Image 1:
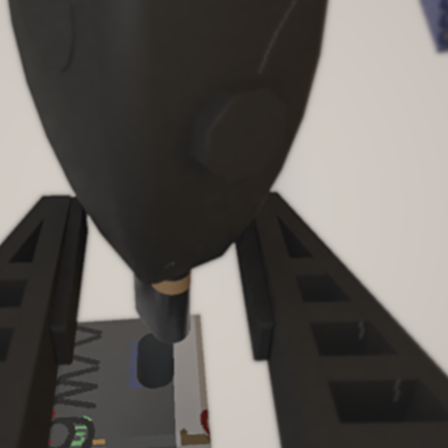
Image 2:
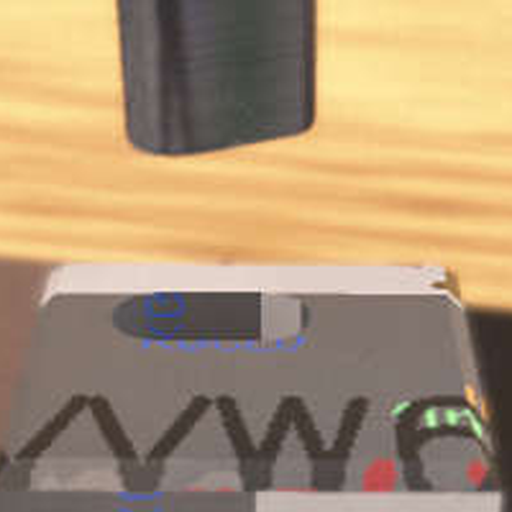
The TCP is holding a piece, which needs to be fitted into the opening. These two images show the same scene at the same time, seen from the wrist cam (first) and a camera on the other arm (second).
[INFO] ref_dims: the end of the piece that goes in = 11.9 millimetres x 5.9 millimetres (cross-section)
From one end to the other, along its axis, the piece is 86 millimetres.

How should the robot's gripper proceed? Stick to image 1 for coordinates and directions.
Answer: Swing the piece's tail end 4.2° to the left, pivoting on its leading end. Roll it 30.3° clockwise, as seen from its tail end. Move the piece 2 mm to the left and 1 mm further from the camera. Then guide it straight in.
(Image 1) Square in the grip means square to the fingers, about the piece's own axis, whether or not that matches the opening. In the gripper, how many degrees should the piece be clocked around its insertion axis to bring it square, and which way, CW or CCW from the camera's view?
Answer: 30.3° CW
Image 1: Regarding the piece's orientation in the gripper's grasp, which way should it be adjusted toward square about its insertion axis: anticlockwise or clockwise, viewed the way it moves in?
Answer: Clockwise
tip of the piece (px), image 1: [161, 319]
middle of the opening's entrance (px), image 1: [155, 359]
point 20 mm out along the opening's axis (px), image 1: [144, 274]
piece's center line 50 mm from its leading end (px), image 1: [157, 12]
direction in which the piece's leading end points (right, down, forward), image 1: [0.01, 0.81, 0.58]
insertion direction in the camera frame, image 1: [0.08, 0.80, 0.60]
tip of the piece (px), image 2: [223, 133]
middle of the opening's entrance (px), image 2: [211, 315]
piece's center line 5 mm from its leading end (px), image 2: [220, 43]
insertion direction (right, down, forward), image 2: [0.00, 0.78, 0.63]
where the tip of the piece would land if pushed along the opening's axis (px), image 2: [226, 301]
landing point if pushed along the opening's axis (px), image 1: [166, 362]
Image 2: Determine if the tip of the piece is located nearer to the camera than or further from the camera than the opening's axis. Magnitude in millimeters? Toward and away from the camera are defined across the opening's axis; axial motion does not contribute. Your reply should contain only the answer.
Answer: further, 2 mm
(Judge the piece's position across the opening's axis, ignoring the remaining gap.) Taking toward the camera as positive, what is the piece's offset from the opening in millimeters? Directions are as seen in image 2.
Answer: -2 mm
